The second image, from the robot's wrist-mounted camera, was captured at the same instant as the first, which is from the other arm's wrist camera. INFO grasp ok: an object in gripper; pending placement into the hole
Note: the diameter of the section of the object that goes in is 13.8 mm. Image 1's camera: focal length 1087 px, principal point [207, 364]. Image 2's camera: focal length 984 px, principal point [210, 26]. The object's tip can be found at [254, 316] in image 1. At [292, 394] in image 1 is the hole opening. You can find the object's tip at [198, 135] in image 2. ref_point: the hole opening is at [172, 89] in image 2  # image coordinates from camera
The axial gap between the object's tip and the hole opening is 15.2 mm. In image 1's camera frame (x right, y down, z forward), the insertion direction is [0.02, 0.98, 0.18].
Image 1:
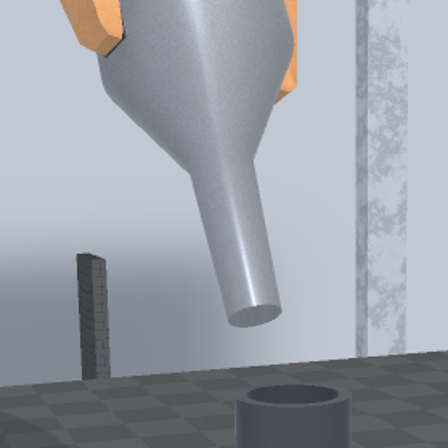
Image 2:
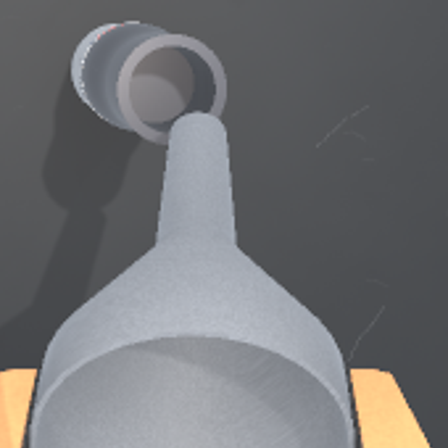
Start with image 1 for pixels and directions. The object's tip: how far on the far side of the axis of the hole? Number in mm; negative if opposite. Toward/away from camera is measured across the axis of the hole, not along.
+4
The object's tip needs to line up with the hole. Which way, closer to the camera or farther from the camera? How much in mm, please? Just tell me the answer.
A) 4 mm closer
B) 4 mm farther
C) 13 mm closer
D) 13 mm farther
A
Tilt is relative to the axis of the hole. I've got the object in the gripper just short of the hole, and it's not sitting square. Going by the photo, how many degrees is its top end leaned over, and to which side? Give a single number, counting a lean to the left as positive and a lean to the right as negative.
11°
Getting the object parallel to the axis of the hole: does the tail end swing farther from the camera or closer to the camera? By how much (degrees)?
Closer, 29 degrees
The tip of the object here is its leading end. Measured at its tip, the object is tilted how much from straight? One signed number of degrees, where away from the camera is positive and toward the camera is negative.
-29°
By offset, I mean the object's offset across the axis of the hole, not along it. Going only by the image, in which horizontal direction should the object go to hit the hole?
Rightward
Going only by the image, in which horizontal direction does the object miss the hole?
Leftward
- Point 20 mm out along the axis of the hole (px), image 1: [291, 294]
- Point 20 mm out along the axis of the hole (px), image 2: [190, 96]
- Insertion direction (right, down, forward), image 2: [-0.20, 0.00, 0.98]
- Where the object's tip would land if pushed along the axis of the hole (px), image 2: [184, 128]
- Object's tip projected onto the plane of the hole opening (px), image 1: [256, 390]
